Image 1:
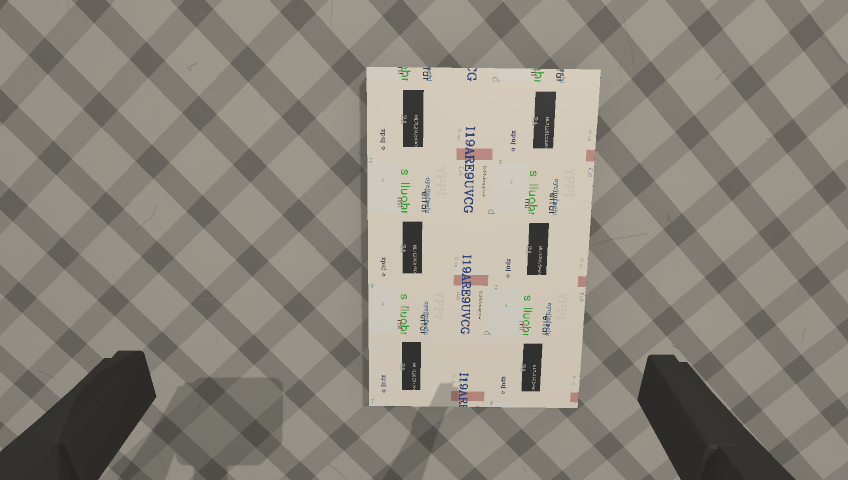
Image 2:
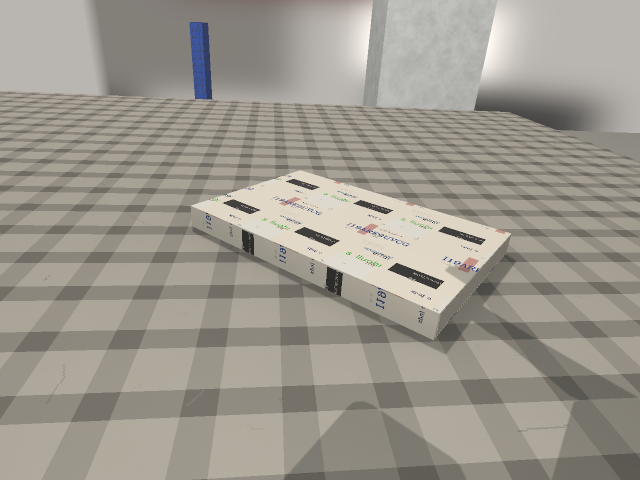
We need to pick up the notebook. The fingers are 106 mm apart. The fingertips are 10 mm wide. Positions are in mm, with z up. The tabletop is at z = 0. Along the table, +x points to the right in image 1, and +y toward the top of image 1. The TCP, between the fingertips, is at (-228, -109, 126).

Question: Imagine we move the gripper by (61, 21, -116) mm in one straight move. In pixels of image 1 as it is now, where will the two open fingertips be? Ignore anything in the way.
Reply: (429, 215) and (670, 216)

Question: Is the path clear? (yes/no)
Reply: no
